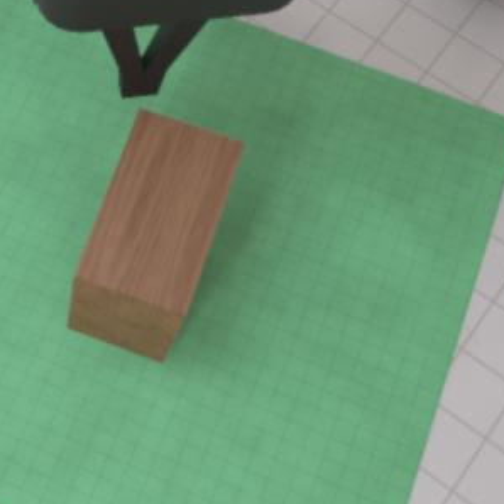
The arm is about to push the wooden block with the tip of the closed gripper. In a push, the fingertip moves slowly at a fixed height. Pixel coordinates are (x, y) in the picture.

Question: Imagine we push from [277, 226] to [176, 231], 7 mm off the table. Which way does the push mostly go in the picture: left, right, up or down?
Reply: left

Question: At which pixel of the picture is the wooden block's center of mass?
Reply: [151, 239]

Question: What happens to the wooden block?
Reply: It slides, and turns counterclockwise by about 35° (seen from above).
